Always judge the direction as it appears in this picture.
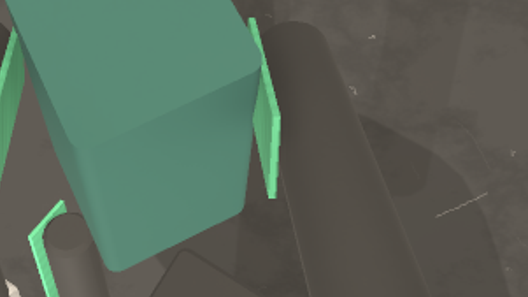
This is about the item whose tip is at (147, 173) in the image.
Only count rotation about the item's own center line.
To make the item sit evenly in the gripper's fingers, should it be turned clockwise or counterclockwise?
Clockwise
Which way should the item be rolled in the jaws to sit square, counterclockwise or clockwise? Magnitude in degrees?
Clockwise, 26°
